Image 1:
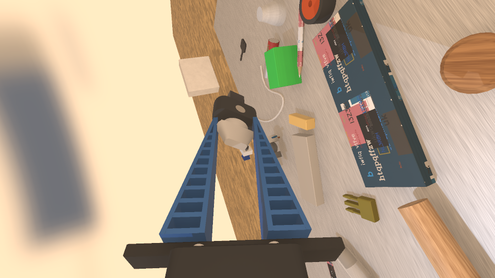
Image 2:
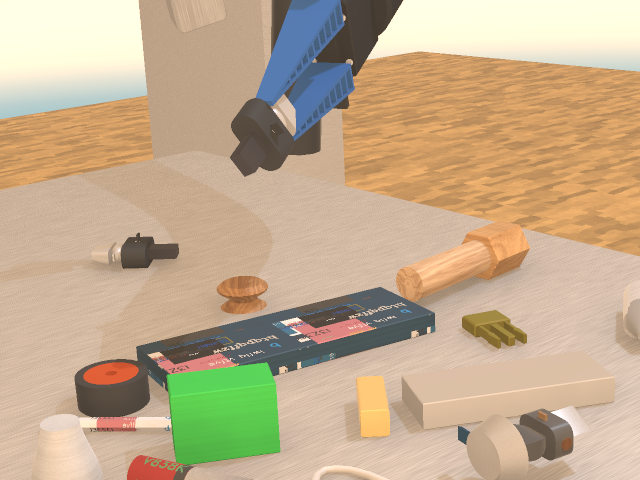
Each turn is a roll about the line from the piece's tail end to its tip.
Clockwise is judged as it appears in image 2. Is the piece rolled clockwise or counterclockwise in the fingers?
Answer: counterclockwise

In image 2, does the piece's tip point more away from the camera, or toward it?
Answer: toward

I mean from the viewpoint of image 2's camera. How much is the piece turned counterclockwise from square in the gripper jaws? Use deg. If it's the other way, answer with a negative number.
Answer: 27
